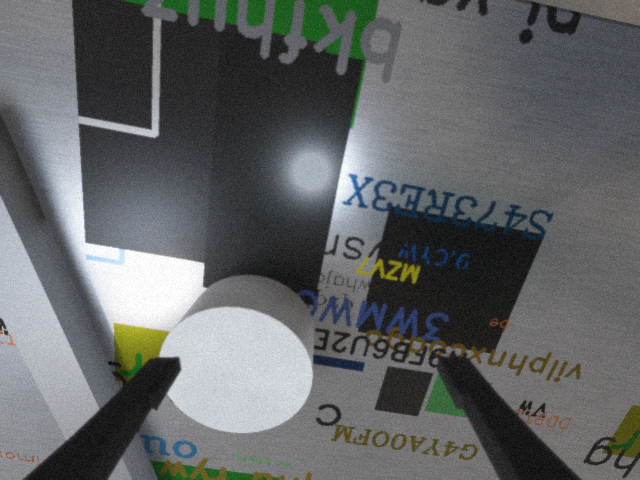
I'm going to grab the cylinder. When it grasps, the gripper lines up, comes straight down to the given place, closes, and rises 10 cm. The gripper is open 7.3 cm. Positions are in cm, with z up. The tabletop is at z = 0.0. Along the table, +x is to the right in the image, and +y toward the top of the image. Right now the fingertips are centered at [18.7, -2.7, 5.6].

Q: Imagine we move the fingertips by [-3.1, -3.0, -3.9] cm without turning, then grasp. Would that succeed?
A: Yes.

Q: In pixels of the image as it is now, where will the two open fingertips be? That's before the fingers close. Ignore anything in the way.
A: [159, 357] and [325, 357]

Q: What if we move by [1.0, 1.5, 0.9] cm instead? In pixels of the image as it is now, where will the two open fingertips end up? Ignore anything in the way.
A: [196, 339] and [498, 338]

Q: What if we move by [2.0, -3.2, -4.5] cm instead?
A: [276, 353] and [436, 352]

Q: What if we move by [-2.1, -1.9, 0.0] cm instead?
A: [120, 414] and [359, 414]

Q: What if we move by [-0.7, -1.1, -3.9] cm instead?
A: [208, 319] and [381, 319]

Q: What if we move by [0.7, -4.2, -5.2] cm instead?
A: [254, 360] and [402, 360]

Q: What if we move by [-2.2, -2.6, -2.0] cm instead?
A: [156, 382] and [351, 382]

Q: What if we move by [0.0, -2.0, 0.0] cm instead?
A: [190, 417] and [429, 417]
